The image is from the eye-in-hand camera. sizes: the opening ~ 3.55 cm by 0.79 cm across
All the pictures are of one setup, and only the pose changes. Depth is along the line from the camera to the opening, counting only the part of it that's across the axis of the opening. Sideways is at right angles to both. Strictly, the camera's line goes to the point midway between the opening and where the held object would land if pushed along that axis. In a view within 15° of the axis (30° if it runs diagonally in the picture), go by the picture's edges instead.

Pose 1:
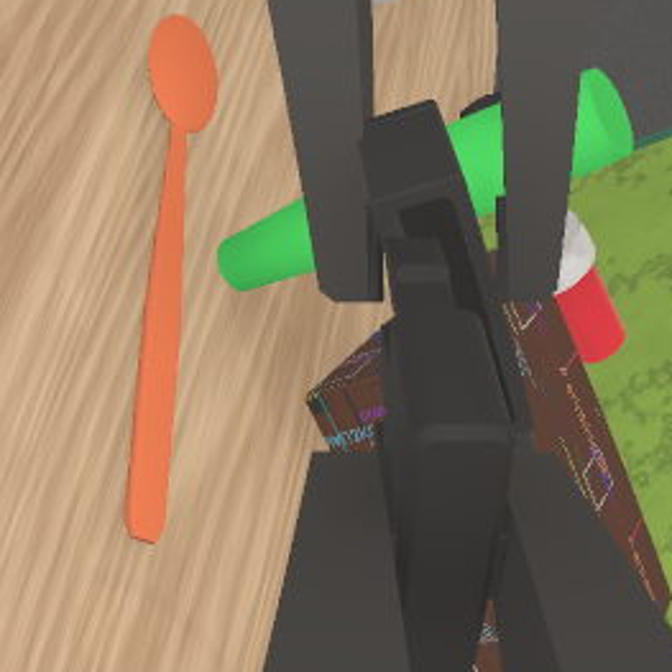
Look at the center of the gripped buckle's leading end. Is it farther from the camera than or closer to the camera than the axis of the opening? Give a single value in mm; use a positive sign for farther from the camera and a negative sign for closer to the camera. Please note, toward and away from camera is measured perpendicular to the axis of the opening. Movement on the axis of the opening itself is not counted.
1.2

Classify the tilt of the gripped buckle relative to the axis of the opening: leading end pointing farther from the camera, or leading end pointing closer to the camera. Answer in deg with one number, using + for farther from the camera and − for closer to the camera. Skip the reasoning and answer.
0

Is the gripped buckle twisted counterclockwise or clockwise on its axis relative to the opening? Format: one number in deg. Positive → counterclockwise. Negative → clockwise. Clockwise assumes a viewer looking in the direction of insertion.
-20

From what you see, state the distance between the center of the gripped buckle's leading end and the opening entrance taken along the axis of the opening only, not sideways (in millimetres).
0.2 mm

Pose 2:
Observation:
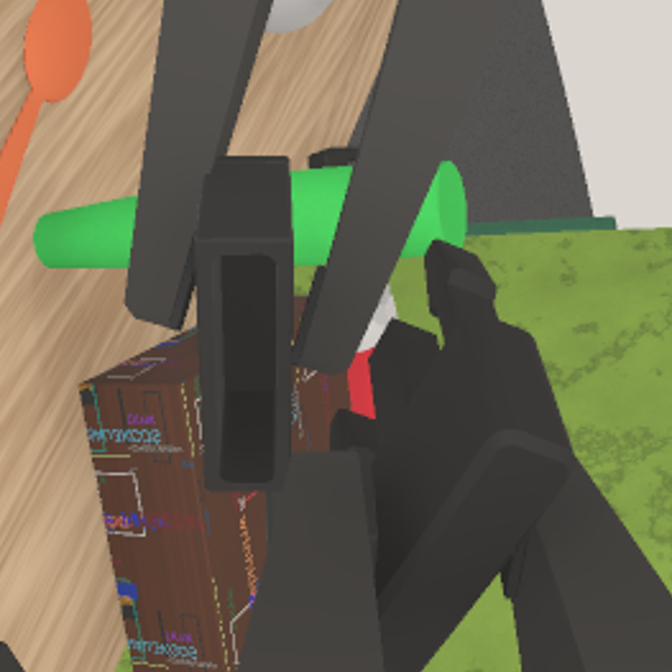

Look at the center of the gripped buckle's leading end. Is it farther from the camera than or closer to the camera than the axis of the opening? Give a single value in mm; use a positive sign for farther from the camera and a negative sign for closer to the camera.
-3.5

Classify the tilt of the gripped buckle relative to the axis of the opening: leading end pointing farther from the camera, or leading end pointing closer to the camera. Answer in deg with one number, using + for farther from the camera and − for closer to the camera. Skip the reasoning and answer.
0

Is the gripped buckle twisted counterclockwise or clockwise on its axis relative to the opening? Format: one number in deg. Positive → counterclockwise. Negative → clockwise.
-23

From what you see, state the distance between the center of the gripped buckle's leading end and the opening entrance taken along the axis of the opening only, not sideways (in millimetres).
0.4 mm

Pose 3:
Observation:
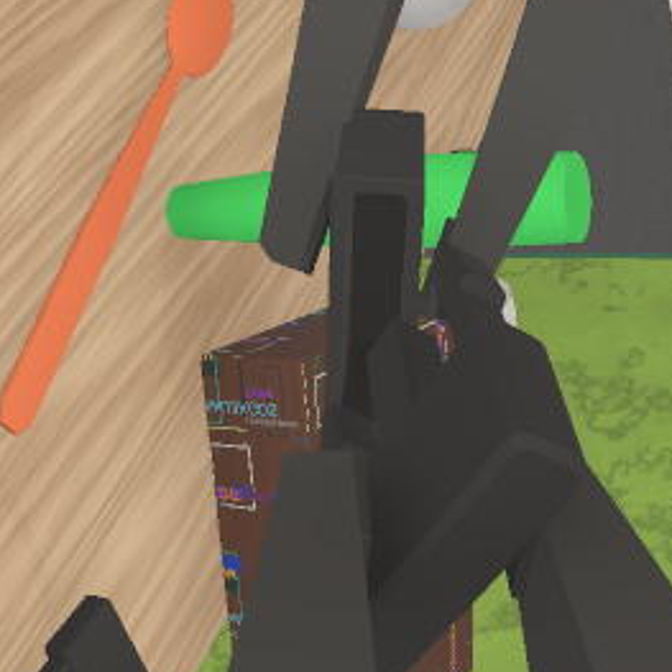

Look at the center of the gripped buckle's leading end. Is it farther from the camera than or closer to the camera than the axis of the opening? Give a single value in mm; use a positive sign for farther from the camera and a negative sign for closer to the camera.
-1.0

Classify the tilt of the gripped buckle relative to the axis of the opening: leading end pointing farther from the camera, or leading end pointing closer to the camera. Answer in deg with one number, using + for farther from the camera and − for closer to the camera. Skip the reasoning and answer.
-1

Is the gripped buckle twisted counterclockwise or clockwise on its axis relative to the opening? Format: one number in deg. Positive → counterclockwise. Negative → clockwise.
-29

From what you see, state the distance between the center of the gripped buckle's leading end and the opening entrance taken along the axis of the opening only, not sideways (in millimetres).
8.9 mm

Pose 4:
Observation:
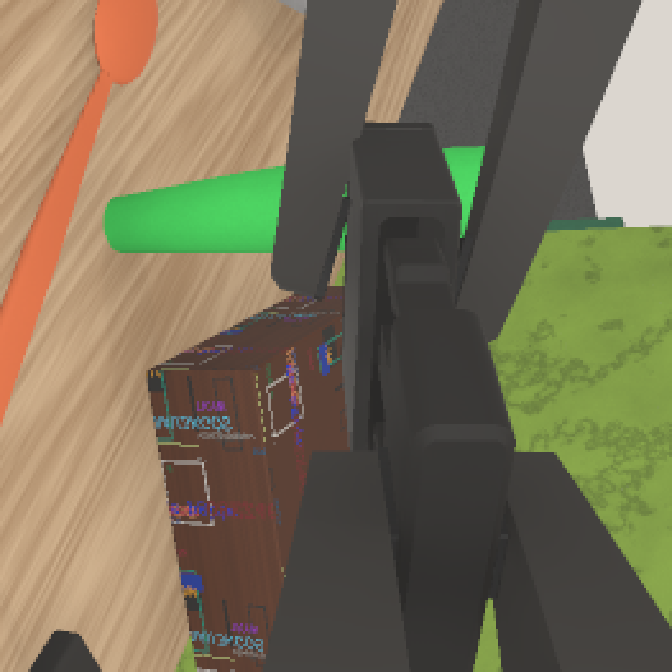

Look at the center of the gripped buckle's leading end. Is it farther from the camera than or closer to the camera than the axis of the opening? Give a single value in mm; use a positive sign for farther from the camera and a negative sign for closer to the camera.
0.0

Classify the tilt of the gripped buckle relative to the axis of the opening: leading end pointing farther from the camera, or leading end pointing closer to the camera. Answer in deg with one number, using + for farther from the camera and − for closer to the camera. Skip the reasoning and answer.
0

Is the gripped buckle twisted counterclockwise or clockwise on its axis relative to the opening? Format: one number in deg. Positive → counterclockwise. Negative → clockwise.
0

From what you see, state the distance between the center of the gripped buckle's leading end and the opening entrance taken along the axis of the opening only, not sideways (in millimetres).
0.4 mm

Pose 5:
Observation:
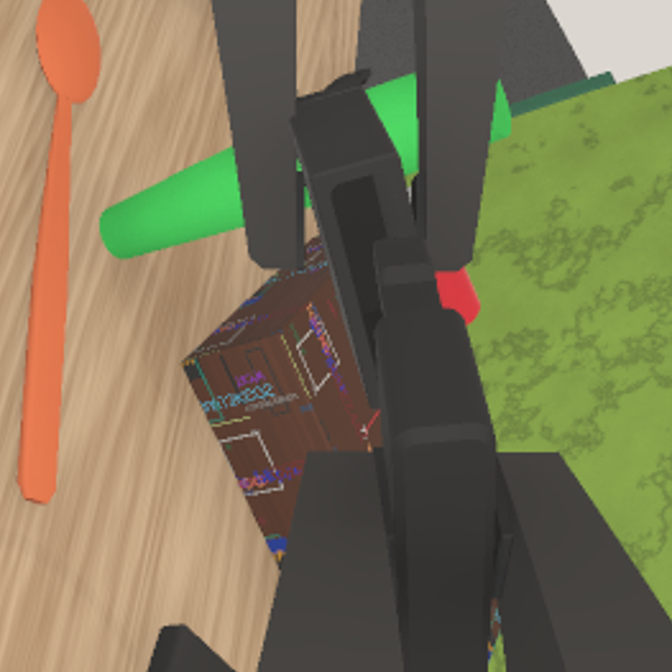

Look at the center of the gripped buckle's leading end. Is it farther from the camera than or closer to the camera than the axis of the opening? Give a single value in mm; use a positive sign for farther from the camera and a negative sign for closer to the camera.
0.1

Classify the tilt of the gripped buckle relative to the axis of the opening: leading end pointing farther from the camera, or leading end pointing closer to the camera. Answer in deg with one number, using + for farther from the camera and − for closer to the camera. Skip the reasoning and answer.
4

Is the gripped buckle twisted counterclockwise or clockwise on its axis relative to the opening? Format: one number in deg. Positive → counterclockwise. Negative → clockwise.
-8

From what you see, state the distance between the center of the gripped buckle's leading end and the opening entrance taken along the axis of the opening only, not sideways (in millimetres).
12.9 mm
